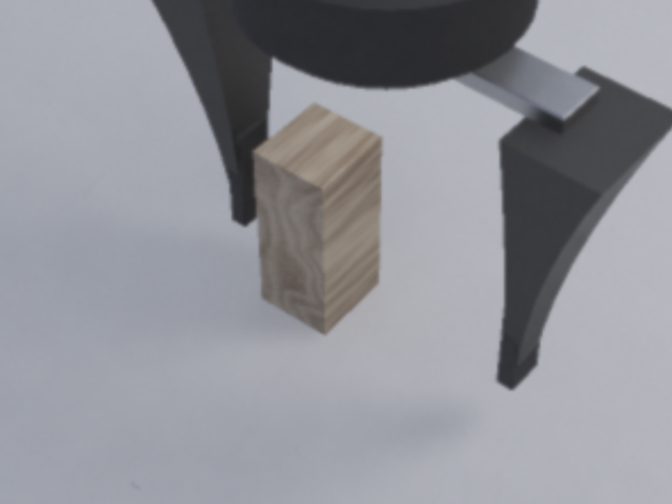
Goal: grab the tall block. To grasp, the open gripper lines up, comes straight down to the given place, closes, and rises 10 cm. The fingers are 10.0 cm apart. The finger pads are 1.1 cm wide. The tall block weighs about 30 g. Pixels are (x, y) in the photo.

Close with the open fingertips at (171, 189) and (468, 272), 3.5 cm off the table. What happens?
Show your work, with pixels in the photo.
Way in: clear.
The fingers overlap it by 3.0 cm from their tips.
Width at the pads: 2.9 cm
Once gripped, the pads press on it about 5° from head-on.
Weight: about 30 g
Center of mass: (319, 220), 0.7 cm horizontally from the middle of where it's gripped
The pads can hold that.
Answer: It's held firmly, and lifts cleanly.
